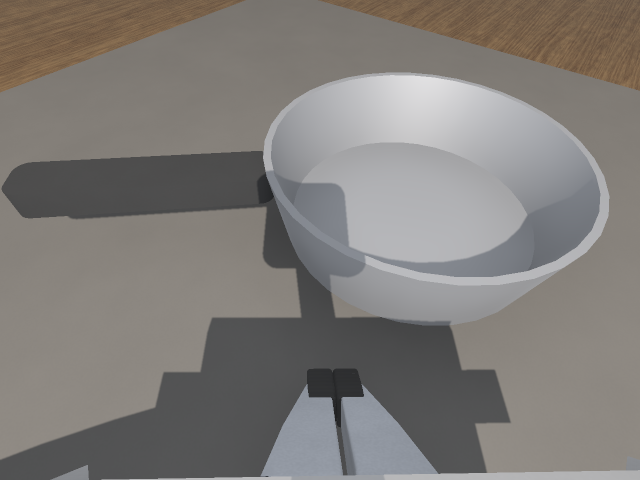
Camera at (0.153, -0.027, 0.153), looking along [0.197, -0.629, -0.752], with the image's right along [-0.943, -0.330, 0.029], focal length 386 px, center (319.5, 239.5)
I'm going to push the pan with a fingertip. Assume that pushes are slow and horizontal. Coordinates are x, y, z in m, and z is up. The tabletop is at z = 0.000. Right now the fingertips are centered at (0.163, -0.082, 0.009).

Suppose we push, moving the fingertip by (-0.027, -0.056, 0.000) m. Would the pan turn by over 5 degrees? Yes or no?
Yes

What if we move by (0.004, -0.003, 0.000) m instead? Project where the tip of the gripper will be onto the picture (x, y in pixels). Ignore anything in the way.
(324, 369)

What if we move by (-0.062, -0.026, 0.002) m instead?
(506, 370)

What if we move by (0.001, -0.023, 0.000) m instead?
(345, 328)
